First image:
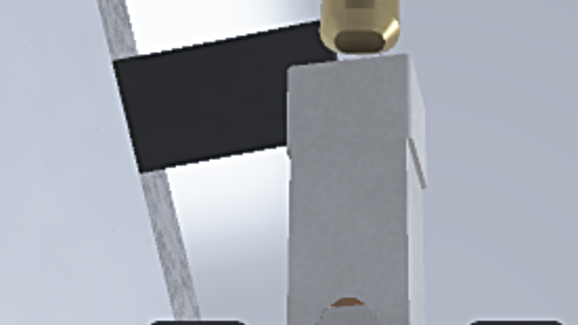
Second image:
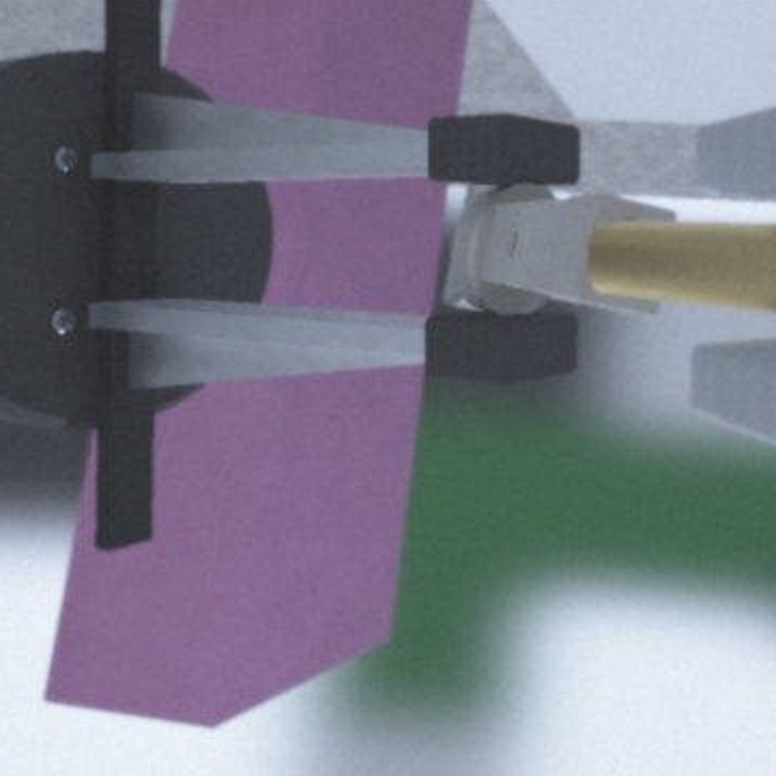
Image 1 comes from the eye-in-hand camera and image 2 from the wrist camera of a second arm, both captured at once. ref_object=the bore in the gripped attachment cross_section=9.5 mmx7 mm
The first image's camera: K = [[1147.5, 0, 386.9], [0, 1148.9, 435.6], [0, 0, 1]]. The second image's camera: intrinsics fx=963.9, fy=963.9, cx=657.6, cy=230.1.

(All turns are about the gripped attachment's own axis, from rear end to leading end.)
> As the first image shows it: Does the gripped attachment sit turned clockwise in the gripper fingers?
no

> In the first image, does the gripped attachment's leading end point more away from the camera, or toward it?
away

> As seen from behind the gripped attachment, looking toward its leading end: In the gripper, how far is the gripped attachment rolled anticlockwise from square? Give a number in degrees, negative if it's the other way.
11
